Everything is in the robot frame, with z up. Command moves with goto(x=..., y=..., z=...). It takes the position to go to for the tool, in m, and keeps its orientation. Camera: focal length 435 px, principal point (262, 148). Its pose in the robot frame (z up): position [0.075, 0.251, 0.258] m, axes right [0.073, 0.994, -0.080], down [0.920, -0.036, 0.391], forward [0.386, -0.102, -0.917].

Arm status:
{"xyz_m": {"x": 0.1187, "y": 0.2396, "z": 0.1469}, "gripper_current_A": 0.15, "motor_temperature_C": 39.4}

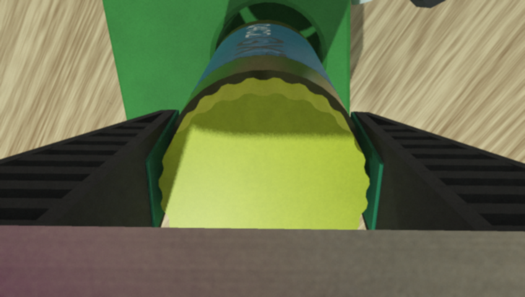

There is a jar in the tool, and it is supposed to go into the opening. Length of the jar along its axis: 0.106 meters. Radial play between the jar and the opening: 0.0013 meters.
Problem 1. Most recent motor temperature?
39.4 C

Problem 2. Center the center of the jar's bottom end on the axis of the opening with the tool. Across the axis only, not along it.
goto(x=0.1143, y=0.2405, z=0.1469)

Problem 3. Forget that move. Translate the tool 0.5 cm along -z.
goto(x=0.1187, y=0.2396, z=0.1419)
